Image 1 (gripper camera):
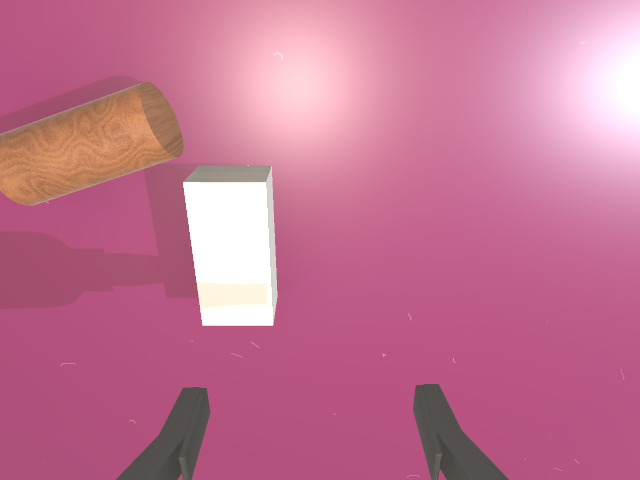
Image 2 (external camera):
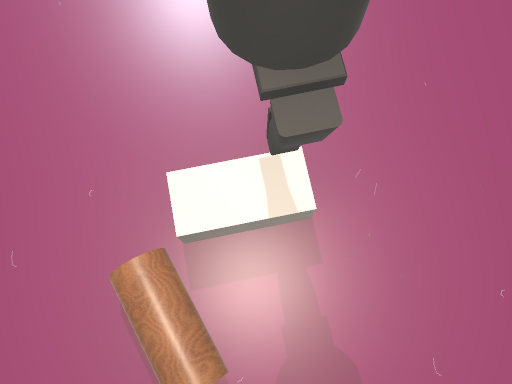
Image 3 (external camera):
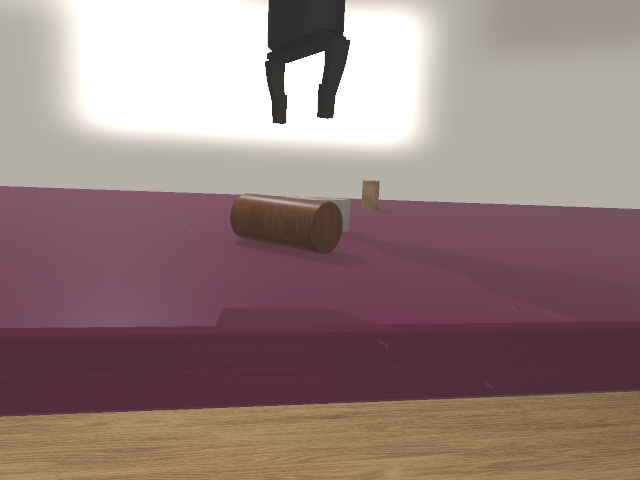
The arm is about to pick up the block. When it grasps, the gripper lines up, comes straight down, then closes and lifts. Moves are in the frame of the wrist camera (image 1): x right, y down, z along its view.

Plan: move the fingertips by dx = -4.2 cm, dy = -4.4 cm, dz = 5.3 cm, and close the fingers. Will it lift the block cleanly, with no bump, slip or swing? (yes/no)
no
